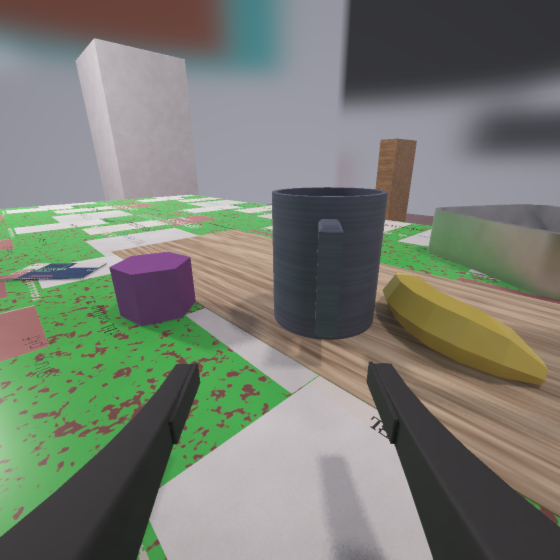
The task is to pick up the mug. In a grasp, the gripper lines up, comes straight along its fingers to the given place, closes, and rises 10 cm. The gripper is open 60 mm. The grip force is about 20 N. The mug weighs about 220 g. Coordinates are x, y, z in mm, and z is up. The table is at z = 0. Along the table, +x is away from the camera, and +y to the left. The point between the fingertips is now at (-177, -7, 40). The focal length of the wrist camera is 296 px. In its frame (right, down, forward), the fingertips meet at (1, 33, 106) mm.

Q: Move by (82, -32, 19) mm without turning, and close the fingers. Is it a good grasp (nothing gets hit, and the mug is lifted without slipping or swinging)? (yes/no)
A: yes
